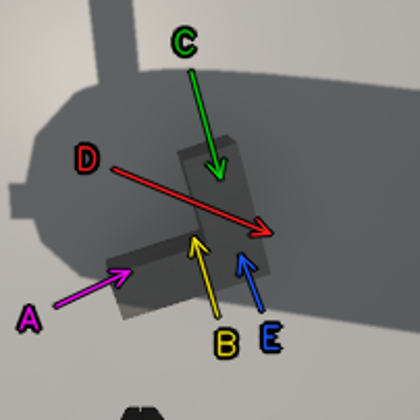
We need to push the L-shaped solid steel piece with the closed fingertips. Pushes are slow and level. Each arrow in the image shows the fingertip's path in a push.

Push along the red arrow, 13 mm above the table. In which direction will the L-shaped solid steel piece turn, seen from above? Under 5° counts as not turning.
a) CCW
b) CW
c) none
b
